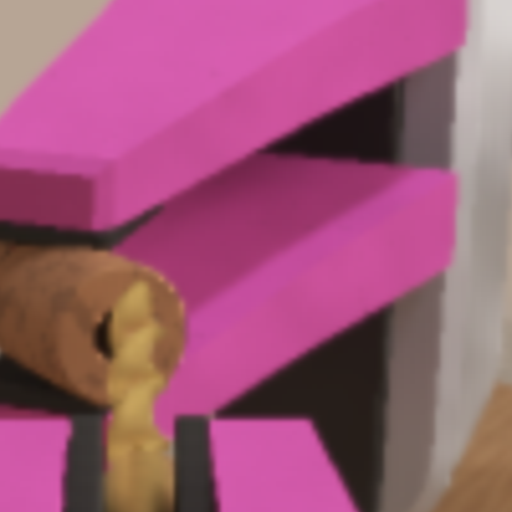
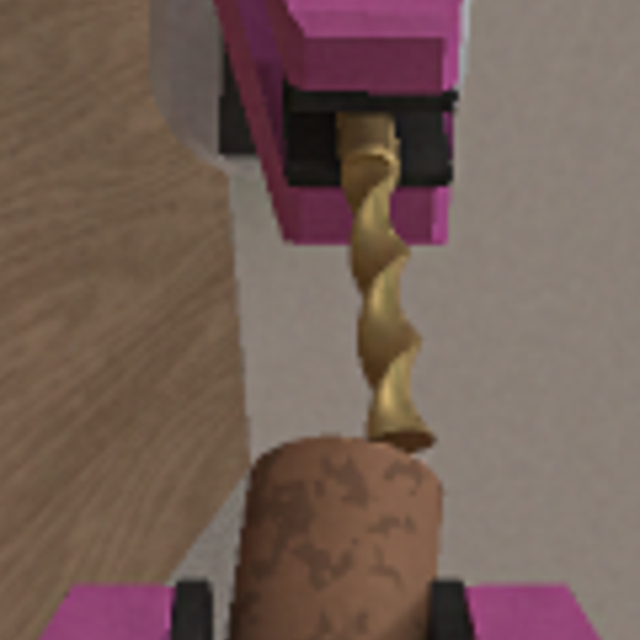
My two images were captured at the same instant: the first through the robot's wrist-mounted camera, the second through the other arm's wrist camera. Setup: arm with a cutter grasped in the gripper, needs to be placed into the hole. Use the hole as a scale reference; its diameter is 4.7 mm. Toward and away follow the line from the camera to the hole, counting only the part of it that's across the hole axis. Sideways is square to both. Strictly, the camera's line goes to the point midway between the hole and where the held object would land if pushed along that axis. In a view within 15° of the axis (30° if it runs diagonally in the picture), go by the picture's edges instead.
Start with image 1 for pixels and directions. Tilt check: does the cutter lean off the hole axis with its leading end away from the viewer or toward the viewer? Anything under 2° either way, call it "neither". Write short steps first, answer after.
Leading end at [138, 306]
30 mm back along its center line: [139, 455]
If it were straight, that would be at [315, 384]
The difference has a component of 110.3 px toward the viewer
At about 12.9 px/mm, that's 110.3 / 12.9 = 8.6 mm
Its back end leans asin(8.6 / 30) = 17° that way, so its leading end points away from the viewer
Final answer: Away
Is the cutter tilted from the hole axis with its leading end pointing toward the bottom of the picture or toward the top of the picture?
Up
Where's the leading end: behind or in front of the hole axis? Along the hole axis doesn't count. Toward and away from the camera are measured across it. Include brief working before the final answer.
Image 1: leading end at [138, 306], hole at [122, 336]
Image 2: leading end at [401, 442], hole at [346, 482]
Let g be the gap along the axis, d the offset away from image 1's camera, and s the offset downward in image 1
s ≈ -2.8 mm
In image 1 it looks 0.1 mm out along the axis: 0.44 g + 0.9 d + 0.02 s = 0.1
In image 2 it looks 2.8 mm out along the axis: 0.88 g + 0.41 d - 0.25 s = 2.8
Solving: g = 3.0 mm, d = -1.3 mm
Final answer: In front
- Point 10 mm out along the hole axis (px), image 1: [173, 361]
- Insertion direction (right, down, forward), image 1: [-0.43, -0.07, 0.90]
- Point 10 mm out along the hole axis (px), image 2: [362, 346]
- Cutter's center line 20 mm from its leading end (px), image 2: [382, 271]
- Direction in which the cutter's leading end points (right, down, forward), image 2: [0.04, 0.53, -0.85]
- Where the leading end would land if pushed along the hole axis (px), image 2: [396, 485]
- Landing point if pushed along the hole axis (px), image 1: [123, 299]
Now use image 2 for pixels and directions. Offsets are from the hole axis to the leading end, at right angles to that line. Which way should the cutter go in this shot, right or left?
It should go left.
